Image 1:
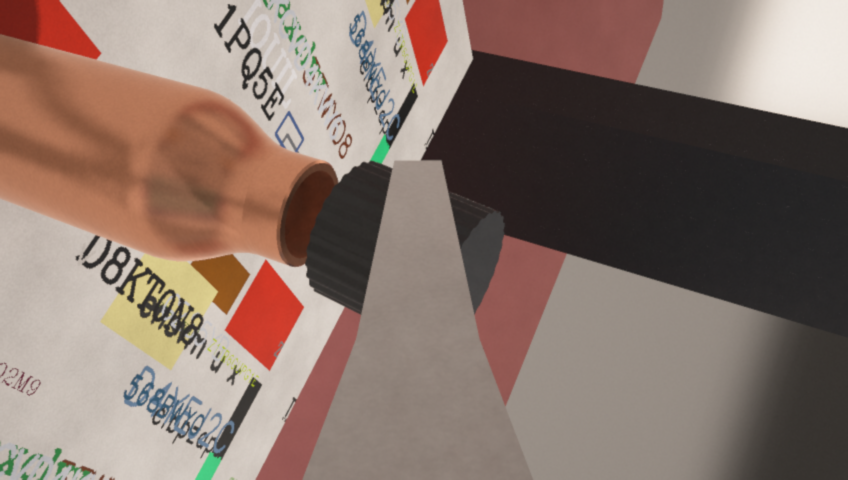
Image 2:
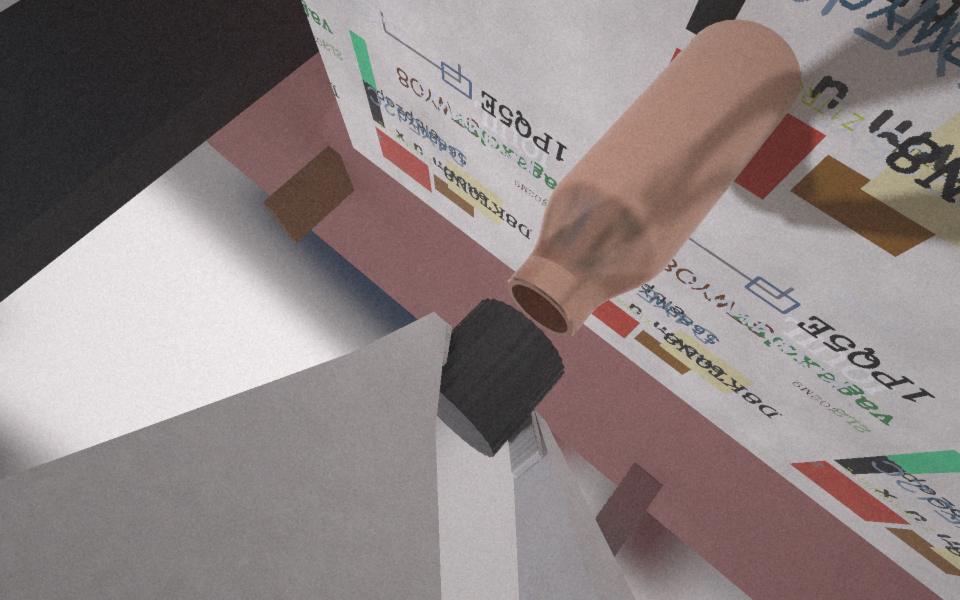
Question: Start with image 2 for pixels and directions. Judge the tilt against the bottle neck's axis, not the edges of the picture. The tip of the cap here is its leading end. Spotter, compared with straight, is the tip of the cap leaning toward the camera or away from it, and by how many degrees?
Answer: Away from the camera, 5.4°
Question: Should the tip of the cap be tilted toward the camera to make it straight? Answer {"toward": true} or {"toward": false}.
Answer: {"toward": true}
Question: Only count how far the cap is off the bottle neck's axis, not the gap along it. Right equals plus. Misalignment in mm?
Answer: 2 mm
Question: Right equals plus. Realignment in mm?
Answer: -2 mm
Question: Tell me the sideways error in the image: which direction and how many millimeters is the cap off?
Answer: Right, 2 mm
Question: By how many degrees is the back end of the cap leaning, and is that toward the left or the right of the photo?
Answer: 2.5°, toward the left.
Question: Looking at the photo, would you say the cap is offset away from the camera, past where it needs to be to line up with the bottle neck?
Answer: No
